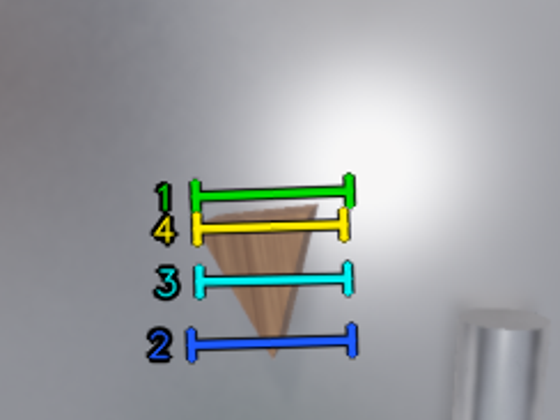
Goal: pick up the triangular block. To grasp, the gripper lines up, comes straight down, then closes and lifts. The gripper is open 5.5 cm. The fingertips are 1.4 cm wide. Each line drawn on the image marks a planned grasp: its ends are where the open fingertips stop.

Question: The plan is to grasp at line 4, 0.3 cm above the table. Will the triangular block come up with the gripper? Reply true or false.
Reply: true
